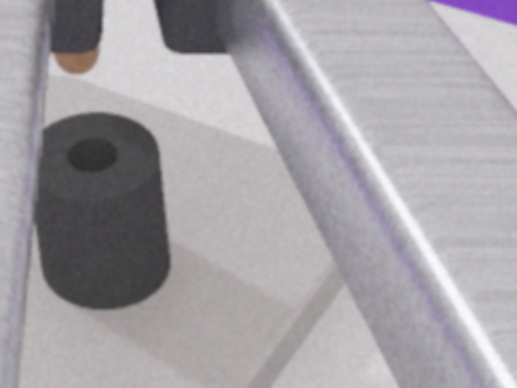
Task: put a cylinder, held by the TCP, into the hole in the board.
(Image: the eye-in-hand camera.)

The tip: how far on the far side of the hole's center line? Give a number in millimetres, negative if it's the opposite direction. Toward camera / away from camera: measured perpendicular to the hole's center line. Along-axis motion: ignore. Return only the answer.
8.1
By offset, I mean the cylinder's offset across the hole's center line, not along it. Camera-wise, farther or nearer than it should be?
Farther
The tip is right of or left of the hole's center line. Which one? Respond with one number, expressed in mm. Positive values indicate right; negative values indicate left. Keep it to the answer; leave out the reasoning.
-0.7
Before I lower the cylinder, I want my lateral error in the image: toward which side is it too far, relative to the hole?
The left.
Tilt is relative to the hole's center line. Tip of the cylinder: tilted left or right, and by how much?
Left by 8°
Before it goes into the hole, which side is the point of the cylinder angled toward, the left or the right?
It's angled toward the left.
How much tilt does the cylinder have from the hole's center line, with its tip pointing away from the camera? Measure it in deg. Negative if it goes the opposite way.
-1
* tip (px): (75, 70)
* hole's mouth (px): (92, 155)
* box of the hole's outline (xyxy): [67, 138, 118, 172]
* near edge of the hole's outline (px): (94, 172)
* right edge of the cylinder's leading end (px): (85, 70)
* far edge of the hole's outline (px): (90, 138)
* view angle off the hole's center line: 50 deg
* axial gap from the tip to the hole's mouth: 3.2 mm
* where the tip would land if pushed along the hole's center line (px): (78, 98)
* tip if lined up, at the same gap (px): (89, 125)
